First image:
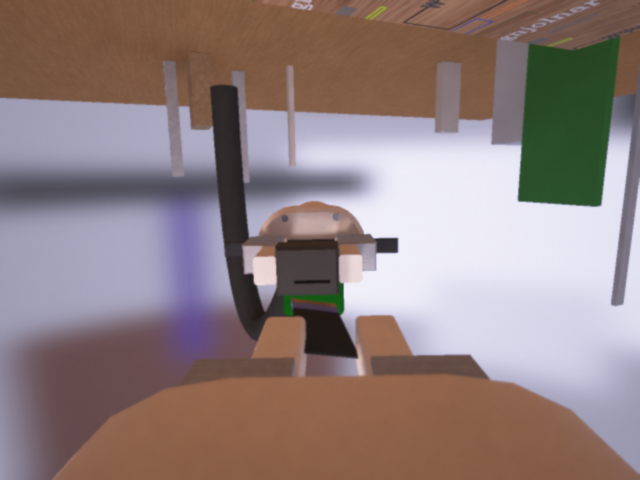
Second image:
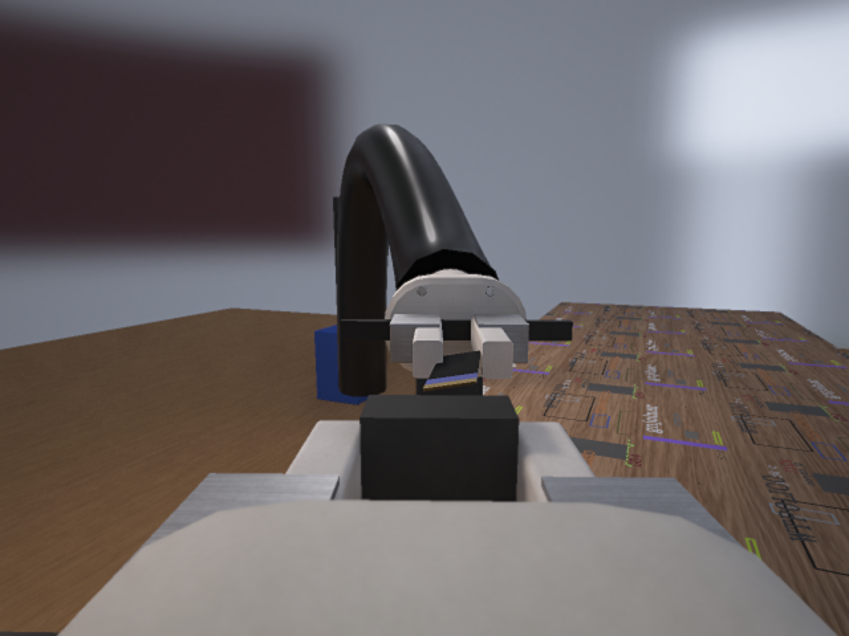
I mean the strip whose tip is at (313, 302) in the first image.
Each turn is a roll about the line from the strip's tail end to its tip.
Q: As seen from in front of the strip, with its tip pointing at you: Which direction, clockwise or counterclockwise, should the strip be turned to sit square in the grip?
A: Clockwise
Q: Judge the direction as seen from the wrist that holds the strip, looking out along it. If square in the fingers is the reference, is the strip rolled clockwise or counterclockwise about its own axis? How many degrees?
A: Clockwise, 11°
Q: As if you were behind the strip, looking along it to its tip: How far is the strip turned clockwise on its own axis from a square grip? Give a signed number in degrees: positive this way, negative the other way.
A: +11
